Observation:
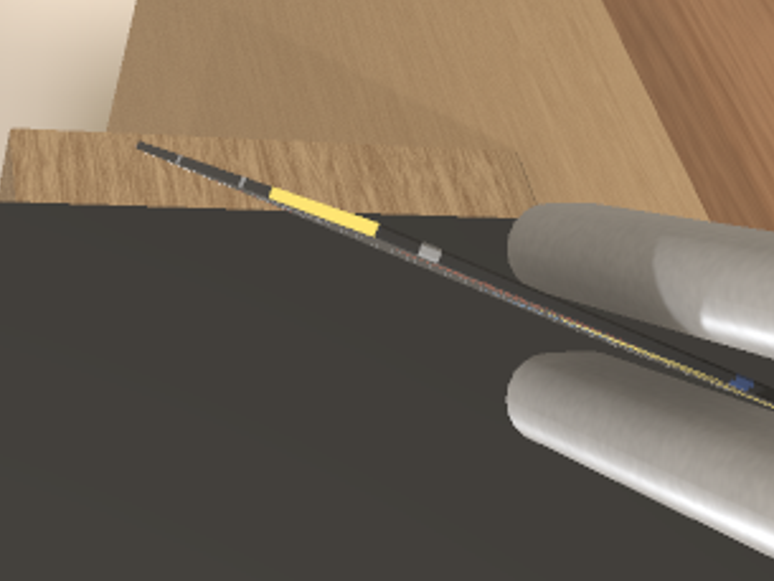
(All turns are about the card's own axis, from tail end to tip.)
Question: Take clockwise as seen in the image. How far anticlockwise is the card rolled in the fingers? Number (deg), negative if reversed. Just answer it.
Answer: -23
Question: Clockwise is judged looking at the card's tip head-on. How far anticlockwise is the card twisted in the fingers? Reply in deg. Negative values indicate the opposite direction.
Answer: 23
